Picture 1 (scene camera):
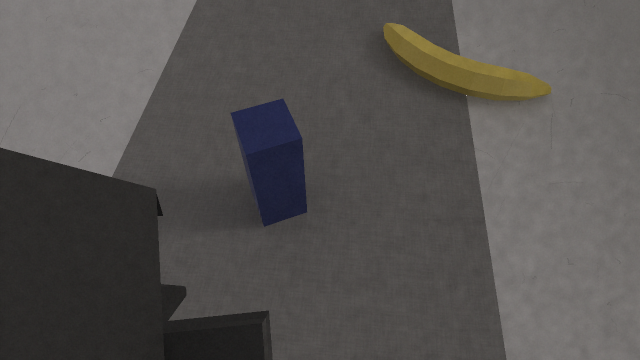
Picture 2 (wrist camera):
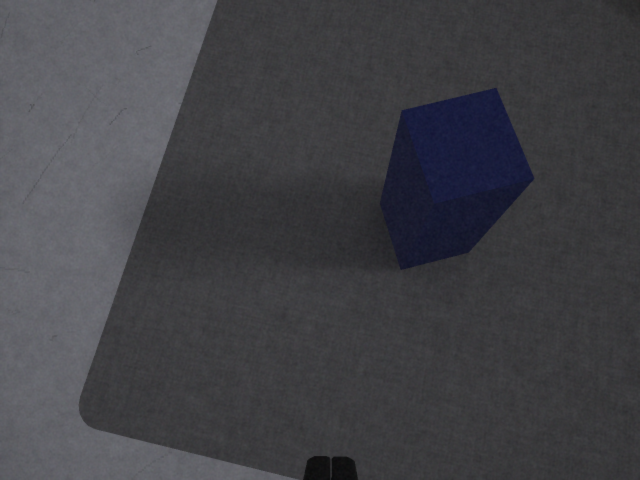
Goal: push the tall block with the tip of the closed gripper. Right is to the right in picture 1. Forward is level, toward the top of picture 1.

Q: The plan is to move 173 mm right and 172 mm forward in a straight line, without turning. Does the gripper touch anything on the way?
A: No.
